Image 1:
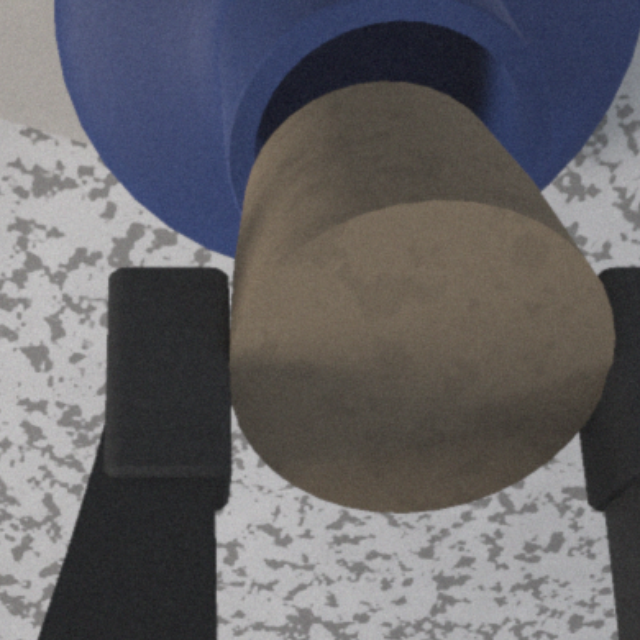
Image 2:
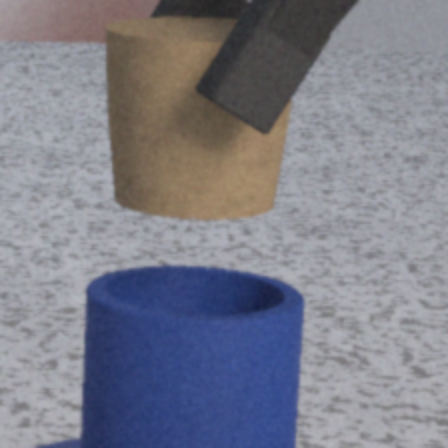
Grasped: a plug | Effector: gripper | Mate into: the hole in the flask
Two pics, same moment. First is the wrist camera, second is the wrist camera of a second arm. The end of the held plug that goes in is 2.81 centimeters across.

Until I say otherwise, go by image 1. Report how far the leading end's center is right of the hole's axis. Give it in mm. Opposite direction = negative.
-2.8
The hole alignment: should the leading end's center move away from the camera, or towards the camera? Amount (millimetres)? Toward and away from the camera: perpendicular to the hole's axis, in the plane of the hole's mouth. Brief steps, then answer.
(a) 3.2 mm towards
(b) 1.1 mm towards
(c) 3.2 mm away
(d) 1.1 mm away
Image 1: leading end at (373, 205), hole at (388, 153)
Image 2: leading end at (193, 202), hole at (194, 291)
Let g be the gap along the axis, d the offset away from image 1's camera, and s the offset to the right in image 1
s ≈ -2.8 mm
In image 1 it looks 4.2 mm out along the axis: 0.46 g + 0.89 d + 0.02 s = 4.2
In image 2 it looks 13.9 mm out along the axis: 0.97 g + 0.15 d + 0.2 s = 13.9
Solving: g = 15.4 mm, d = -3.2 mm
Answer: c
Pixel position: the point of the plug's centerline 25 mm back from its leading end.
(414, 355)
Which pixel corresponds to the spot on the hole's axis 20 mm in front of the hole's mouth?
(418, 247)
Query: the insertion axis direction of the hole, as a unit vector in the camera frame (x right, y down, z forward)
[0.00, -0.60, 0.80]
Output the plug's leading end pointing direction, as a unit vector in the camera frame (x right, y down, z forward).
[0.00, -0.60, 0.80]
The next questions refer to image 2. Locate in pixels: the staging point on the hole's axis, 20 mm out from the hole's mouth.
(201, 169)
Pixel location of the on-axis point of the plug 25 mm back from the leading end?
(201, 43)
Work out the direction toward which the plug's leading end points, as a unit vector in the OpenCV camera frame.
[-0.02, 0.98, 0.22]
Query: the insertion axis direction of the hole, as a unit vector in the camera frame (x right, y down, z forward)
[-0.02, 0.97, 0.22]
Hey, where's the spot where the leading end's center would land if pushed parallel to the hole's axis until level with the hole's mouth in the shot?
(188, 297)
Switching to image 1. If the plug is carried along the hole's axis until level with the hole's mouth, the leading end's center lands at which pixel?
(355, 134)
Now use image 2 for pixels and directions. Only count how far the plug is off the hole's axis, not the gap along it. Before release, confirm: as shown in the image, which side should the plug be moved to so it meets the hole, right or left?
Right
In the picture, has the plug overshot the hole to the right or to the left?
It has overshot to the left.
